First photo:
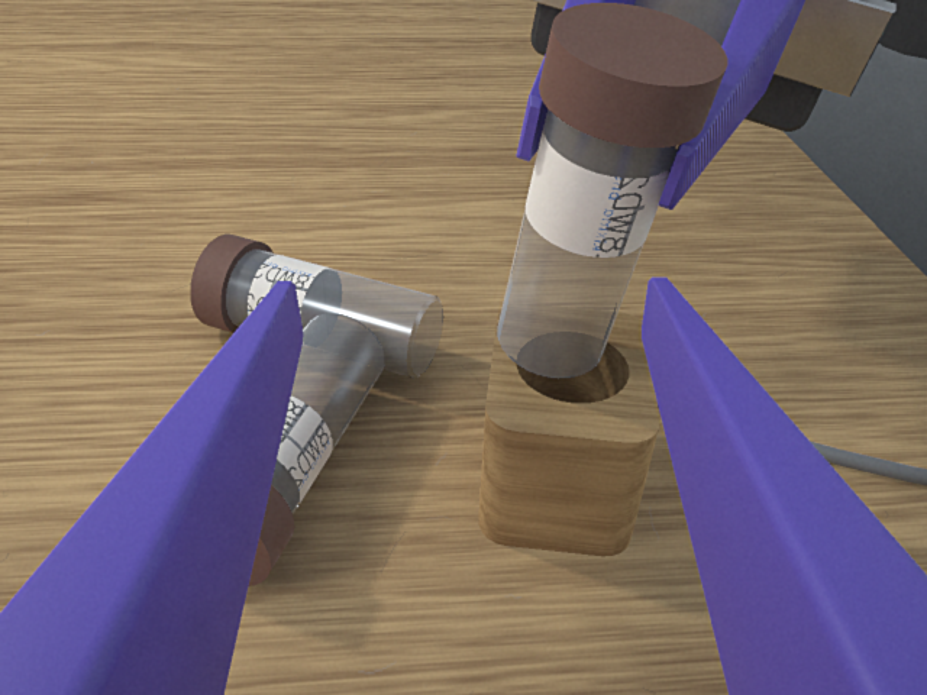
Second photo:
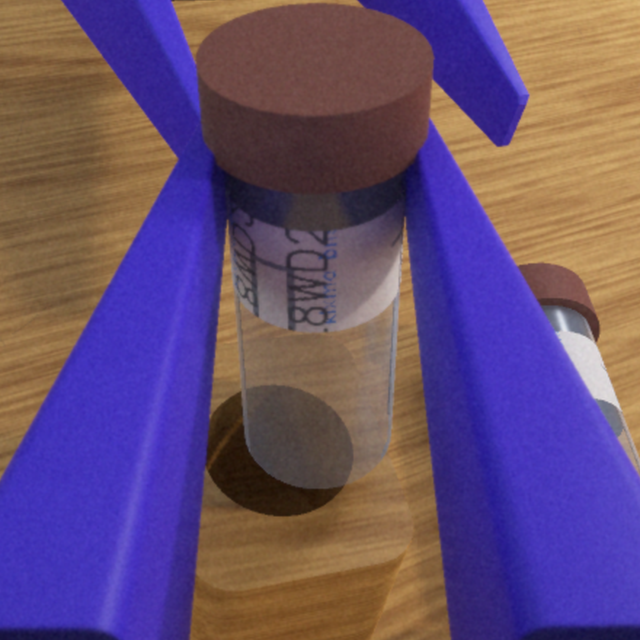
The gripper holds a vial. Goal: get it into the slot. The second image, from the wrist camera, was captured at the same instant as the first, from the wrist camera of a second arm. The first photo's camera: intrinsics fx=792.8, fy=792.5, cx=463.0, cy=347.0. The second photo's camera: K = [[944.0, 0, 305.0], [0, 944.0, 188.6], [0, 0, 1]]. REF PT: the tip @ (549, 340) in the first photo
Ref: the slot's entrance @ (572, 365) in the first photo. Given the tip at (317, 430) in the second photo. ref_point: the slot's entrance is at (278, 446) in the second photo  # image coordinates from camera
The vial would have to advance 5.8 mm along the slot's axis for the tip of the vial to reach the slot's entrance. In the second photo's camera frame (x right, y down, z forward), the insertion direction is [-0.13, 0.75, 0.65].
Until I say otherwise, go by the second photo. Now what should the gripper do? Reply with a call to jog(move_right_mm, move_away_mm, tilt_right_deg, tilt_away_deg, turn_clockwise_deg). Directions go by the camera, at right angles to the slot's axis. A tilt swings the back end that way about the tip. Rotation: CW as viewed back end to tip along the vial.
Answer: jog(-6.5, -1.2, 9, -3, 0)

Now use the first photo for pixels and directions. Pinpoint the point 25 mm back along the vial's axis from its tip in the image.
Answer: (572, 263)

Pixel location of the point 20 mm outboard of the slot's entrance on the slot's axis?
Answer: (582, 299)

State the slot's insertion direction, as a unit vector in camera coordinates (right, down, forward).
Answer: [-0.03, 0.79, 0.62]

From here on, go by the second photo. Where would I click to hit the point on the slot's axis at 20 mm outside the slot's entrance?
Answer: (291, 380)

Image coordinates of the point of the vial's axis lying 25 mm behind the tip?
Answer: (317, 331)

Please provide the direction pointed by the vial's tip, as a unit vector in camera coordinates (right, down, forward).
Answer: [0.01, 0.81, 0.59]

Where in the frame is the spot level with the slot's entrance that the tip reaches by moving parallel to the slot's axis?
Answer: (313, 449)

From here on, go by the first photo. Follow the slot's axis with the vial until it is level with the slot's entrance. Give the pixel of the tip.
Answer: (547, 359)

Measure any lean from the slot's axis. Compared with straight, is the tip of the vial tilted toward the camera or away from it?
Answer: The tip is tilted 7° away from the camera.

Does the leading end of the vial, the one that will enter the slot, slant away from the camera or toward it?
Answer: away
